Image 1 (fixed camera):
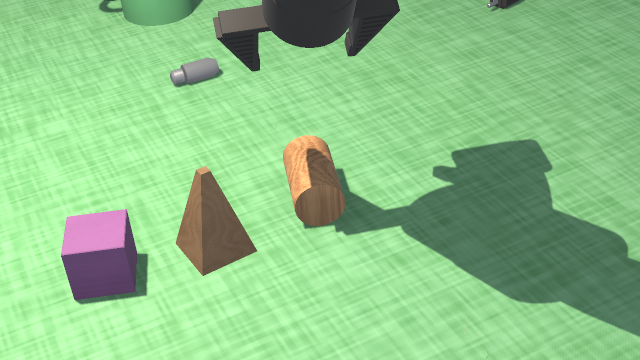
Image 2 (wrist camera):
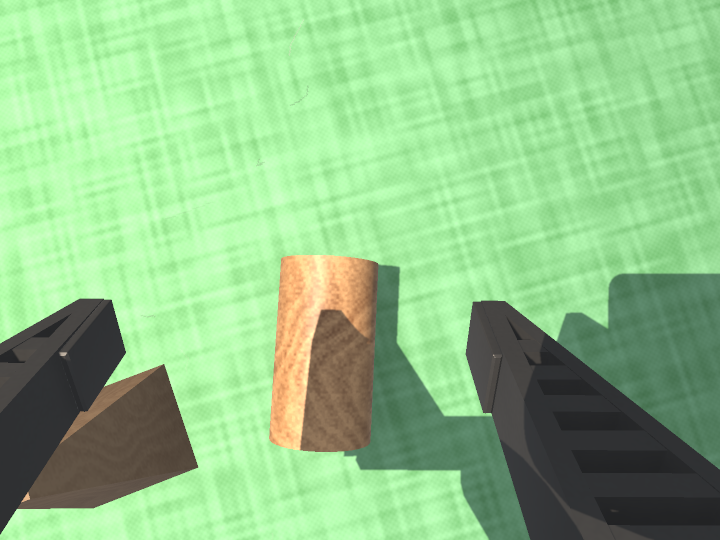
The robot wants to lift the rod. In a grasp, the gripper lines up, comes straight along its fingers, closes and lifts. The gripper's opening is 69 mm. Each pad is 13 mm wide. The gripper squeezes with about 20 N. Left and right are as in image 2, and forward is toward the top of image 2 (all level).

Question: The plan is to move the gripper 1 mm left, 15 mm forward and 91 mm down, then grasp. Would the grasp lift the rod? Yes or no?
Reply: No
